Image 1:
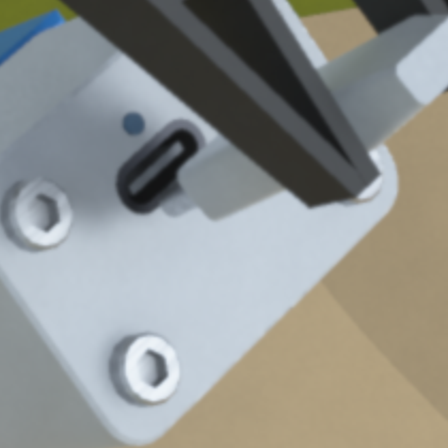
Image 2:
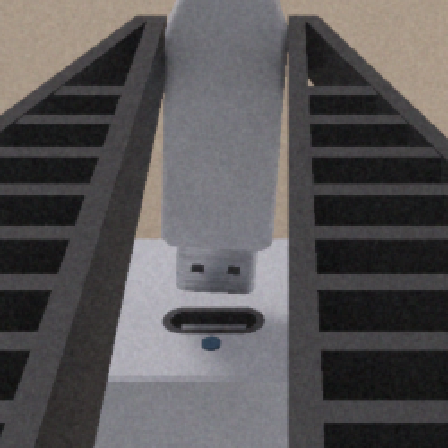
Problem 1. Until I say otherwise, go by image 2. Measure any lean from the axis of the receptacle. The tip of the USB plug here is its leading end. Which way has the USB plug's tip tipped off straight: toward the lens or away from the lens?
Away from the lens, by 9°.
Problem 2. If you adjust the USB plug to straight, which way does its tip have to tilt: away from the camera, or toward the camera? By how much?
Toward the camera, 9 degrees
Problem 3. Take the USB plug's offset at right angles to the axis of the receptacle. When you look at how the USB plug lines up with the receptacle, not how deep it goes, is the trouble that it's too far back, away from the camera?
Yes
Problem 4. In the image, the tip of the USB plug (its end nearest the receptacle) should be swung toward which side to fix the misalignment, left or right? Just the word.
right
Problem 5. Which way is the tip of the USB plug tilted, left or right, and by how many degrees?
Left, 3 degrees
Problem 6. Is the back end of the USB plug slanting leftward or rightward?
It slants rightward.
